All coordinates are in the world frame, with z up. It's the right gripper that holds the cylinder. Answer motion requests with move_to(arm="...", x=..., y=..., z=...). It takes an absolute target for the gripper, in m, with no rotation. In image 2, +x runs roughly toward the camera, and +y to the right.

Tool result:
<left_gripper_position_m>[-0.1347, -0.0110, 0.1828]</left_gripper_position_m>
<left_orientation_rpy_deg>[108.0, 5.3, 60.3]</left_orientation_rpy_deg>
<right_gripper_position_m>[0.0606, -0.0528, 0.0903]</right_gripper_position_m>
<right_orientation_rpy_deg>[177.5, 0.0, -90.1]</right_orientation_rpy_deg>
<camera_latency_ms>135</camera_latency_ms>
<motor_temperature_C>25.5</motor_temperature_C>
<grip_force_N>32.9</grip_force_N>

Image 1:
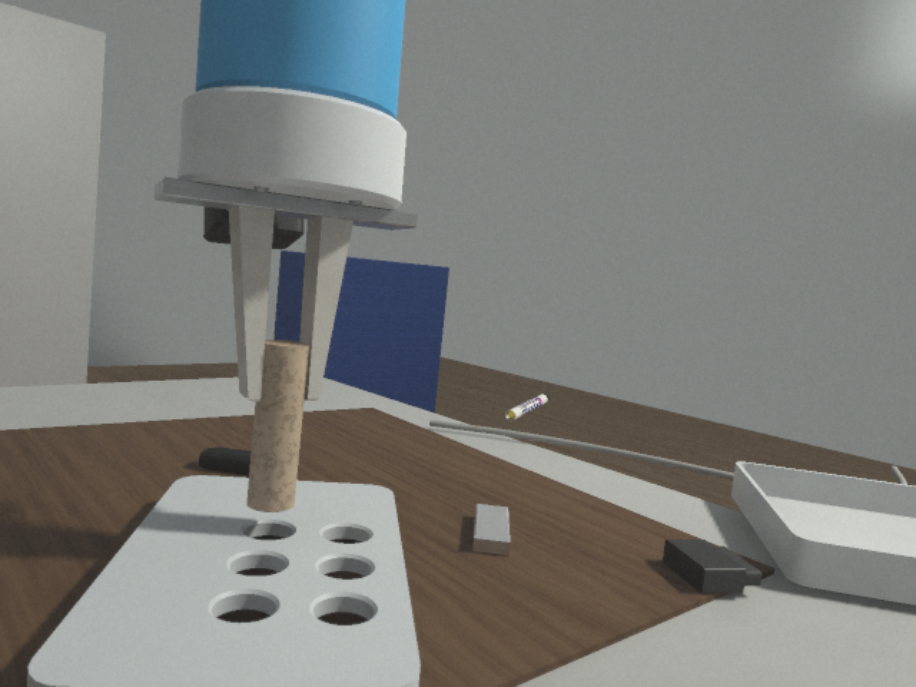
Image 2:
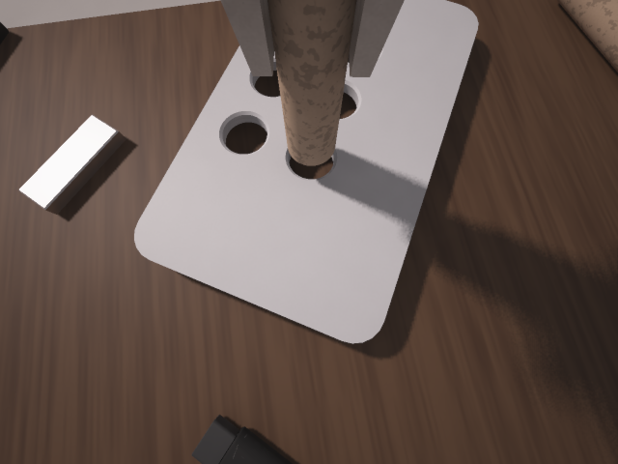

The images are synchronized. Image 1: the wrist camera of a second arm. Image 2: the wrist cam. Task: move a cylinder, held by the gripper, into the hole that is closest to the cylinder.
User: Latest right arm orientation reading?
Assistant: [177.5, 0.0, -90.1]
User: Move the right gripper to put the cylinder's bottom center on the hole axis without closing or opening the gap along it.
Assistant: move_to(arm="right", x=0.0601, y=-0.0528, z=0.0903)
